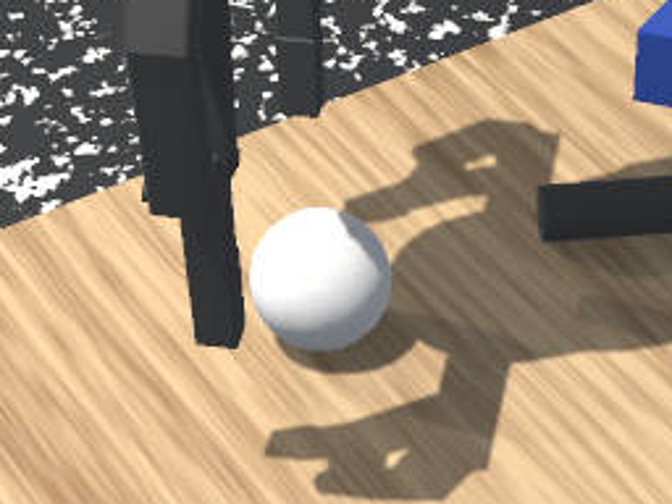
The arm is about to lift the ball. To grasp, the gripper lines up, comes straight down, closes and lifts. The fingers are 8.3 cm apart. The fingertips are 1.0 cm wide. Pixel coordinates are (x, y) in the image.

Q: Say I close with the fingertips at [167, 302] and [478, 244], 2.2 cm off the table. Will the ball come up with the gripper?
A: Yes
